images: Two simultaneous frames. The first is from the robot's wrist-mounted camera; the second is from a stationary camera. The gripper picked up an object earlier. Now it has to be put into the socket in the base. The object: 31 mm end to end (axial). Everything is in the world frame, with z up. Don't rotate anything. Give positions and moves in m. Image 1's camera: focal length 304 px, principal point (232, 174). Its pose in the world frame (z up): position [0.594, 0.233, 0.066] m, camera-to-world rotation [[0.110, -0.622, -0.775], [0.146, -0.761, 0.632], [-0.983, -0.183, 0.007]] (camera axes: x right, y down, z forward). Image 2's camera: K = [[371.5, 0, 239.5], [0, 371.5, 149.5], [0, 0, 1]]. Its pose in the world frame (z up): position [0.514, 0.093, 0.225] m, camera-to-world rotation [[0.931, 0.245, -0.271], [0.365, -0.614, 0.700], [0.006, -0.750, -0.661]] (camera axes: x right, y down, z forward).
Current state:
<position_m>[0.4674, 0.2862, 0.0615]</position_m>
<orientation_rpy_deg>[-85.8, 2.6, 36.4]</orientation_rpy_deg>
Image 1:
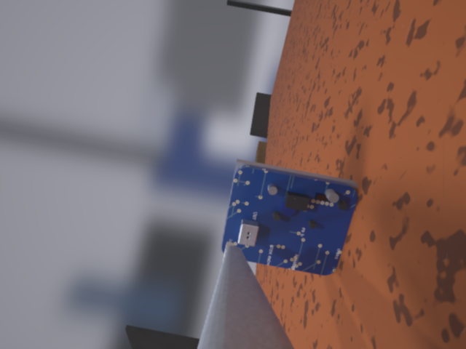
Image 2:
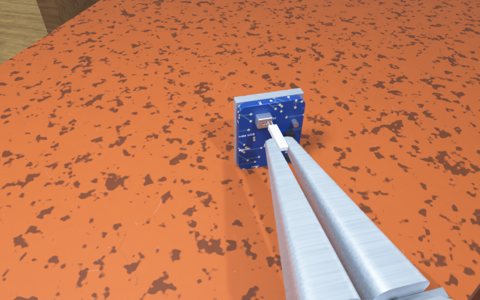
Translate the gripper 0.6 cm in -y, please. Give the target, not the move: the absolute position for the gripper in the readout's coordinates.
[0.4674, 0.2802, 0.0615]

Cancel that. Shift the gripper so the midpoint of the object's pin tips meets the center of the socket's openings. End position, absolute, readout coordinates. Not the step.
[0.4618, 0.2946, 0.0525]
